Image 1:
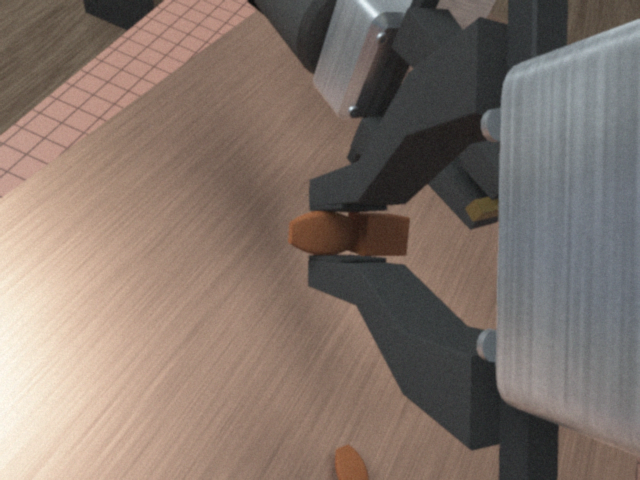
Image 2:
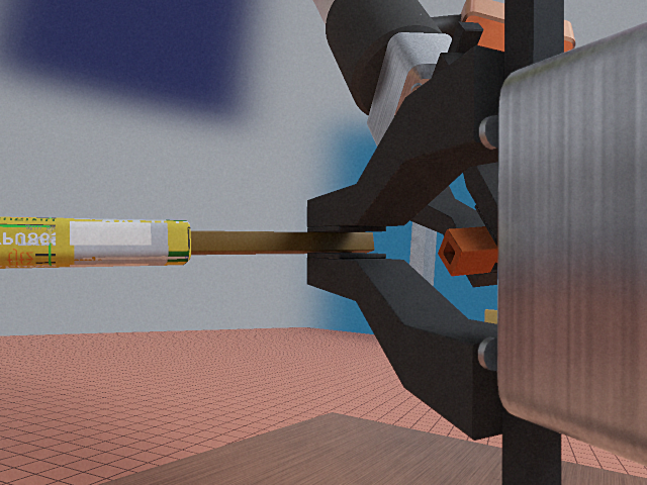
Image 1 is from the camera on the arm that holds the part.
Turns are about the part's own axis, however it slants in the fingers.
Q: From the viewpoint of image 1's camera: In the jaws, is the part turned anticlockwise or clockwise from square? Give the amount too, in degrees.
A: clockwise, 7 degrees
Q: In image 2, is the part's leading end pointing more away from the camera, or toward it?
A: toward
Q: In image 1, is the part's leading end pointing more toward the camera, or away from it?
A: away
